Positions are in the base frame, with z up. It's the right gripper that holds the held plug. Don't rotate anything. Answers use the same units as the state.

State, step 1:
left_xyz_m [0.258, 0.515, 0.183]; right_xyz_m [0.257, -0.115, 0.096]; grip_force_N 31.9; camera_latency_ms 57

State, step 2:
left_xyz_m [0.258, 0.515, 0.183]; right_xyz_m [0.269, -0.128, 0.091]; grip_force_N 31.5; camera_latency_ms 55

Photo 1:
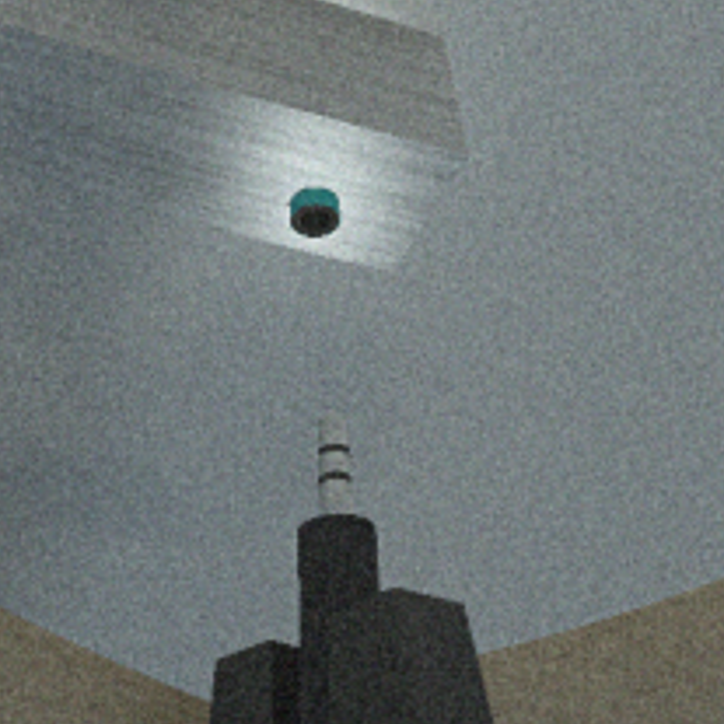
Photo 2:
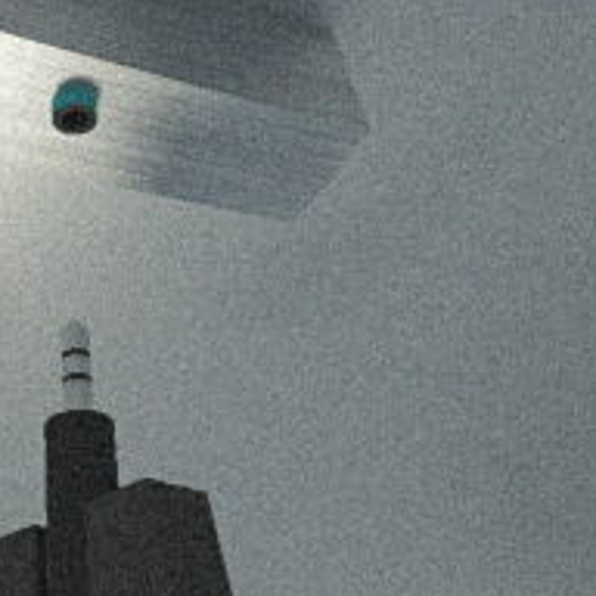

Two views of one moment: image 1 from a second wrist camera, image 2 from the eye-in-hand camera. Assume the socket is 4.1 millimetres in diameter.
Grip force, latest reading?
31.5 N
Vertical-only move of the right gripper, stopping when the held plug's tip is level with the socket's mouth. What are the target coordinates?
[0.269, -0.128, 0.057]
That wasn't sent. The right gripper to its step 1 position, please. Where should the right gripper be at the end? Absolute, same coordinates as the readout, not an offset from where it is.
[0.257, -0.115, 0.096]
